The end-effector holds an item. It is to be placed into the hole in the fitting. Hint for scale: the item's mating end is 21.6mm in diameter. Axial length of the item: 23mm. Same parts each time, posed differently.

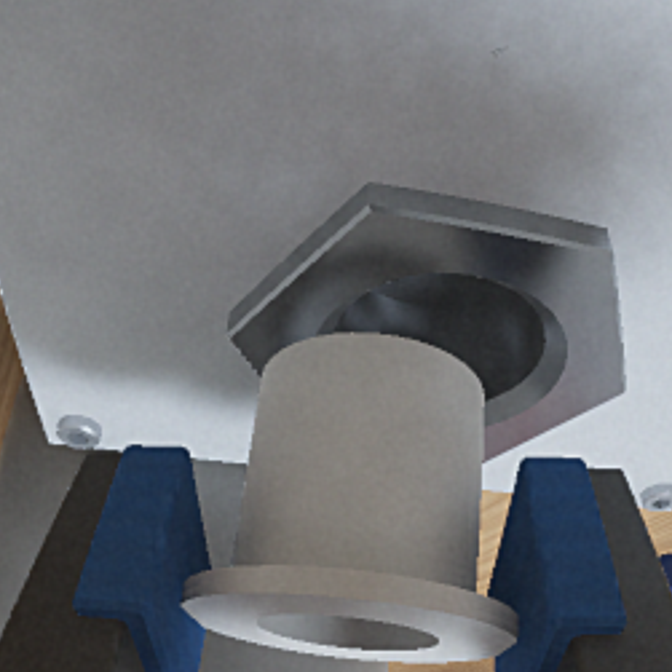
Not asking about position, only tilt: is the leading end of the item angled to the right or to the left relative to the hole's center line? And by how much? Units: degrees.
5° right
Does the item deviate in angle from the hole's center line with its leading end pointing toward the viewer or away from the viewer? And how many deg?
7° toward
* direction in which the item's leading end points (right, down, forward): [0.13, -0.93, 0.35]

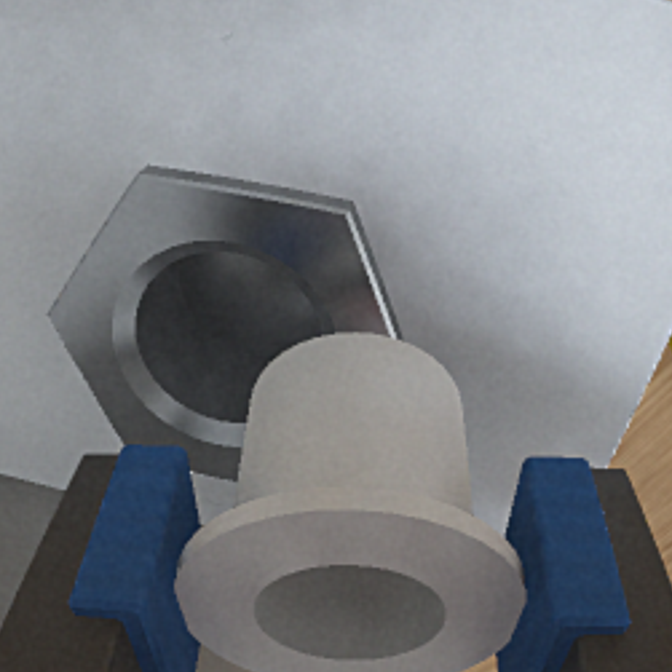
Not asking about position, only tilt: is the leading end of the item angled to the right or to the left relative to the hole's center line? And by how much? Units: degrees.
9° left
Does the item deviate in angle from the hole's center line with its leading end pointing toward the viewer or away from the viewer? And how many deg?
8° toward
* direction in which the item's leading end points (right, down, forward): [0.07, -0.77, 0.63]

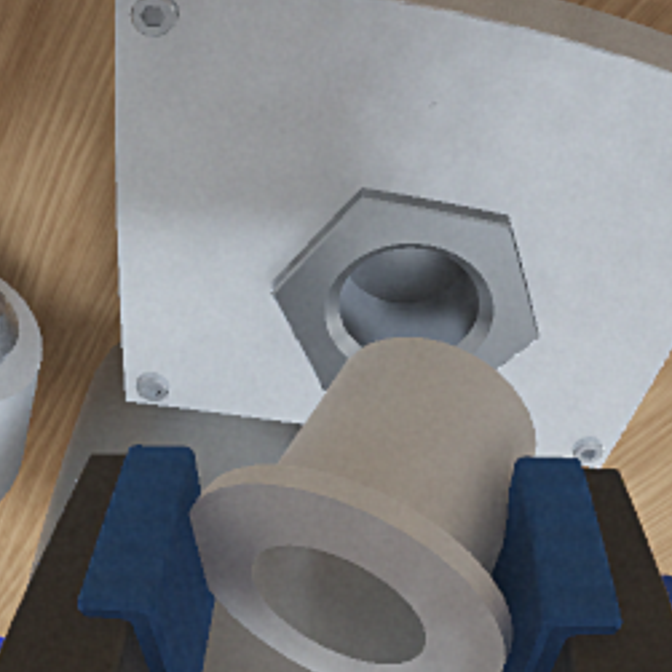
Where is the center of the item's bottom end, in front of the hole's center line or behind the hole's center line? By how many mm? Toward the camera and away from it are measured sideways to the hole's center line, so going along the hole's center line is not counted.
15 mm in front
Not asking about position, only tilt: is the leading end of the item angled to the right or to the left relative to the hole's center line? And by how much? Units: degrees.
22° right
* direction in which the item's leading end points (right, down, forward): [0.45, -0.70, 0.55]

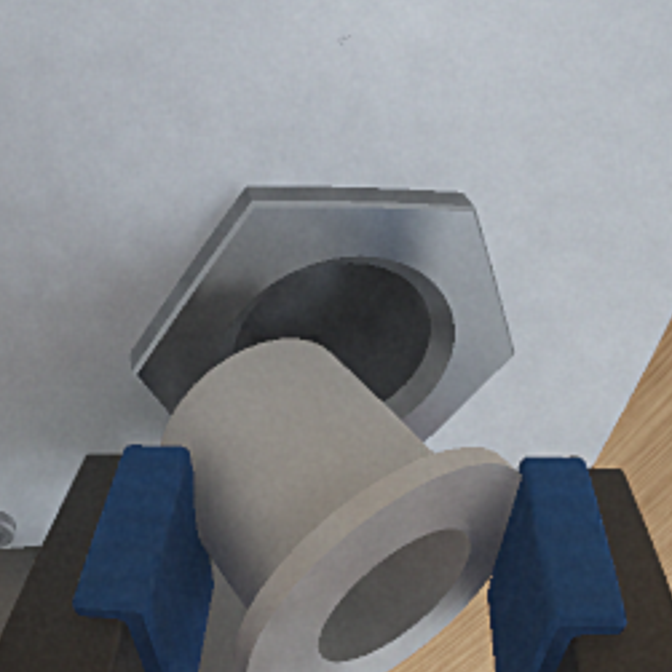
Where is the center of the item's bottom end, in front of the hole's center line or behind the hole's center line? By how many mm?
0 mm
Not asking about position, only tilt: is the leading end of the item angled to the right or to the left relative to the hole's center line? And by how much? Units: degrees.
19° left
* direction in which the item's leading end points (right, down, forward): [-0.53, -0.64, 0.55]

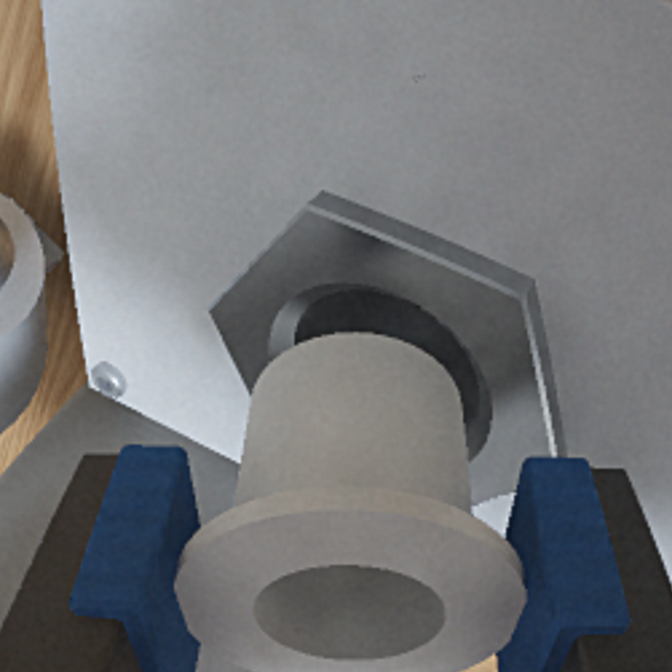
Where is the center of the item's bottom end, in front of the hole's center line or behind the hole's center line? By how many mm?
0 mm
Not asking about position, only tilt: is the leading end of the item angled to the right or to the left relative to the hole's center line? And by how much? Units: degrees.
22° left
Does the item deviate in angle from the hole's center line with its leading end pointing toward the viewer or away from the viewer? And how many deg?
10° away
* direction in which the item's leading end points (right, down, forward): [0.07, -0.77, 0.63]

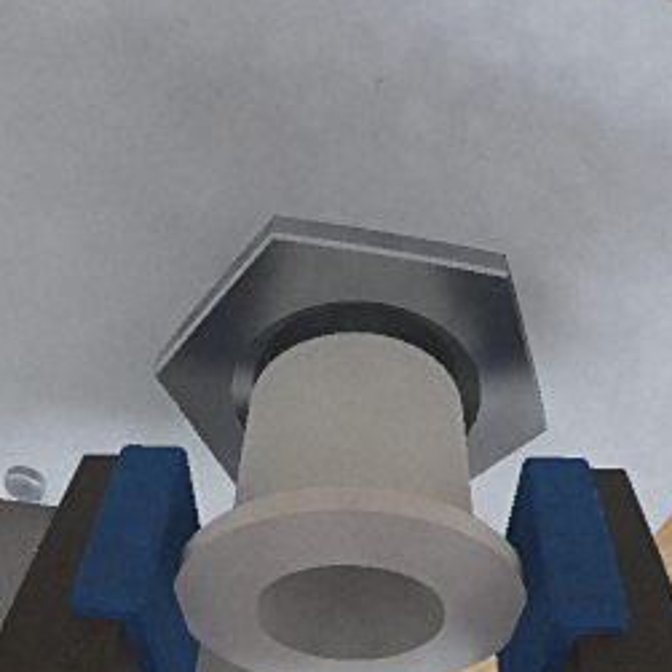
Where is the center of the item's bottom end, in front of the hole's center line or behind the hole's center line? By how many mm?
0 mm
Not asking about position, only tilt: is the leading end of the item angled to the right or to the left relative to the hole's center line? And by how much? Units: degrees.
0°
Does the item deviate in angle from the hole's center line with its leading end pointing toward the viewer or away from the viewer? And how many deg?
0°
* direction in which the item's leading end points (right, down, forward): [0.07, -0.77, 0.63]

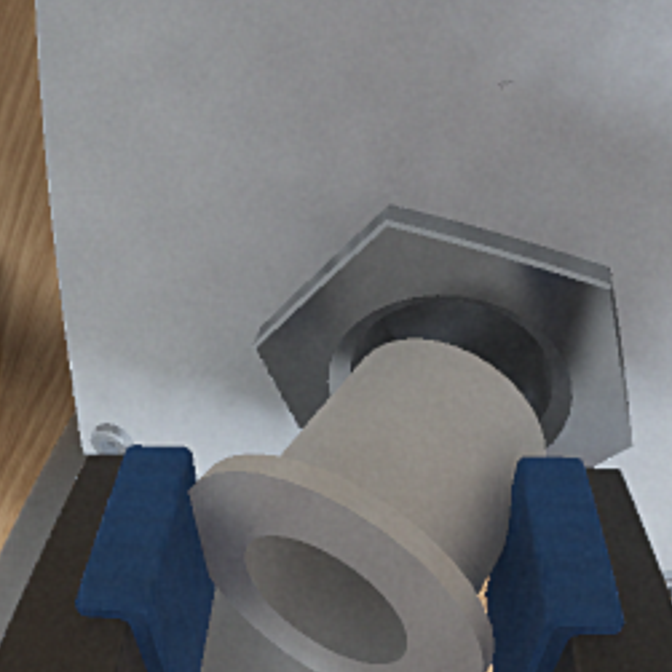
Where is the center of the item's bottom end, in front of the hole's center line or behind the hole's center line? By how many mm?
0 mm
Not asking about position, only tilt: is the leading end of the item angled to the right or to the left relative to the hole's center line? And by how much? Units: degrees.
20° right
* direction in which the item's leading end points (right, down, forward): [0.54, -0.66, 0.52]

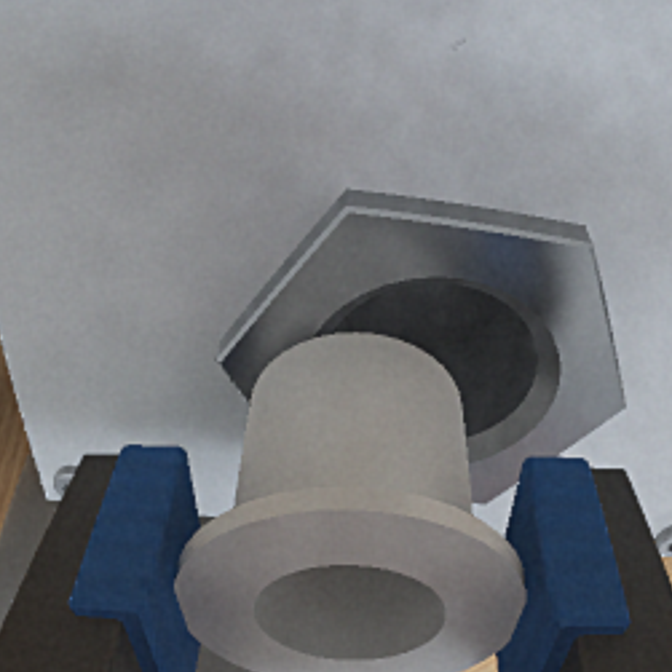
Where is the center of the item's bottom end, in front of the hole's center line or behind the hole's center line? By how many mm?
3 mm behind
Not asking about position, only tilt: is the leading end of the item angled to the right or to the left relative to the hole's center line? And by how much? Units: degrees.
0°
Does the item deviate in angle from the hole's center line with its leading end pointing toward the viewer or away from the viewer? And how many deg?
1° away
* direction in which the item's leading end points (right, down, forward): [0.07, -0.77, 0.63]
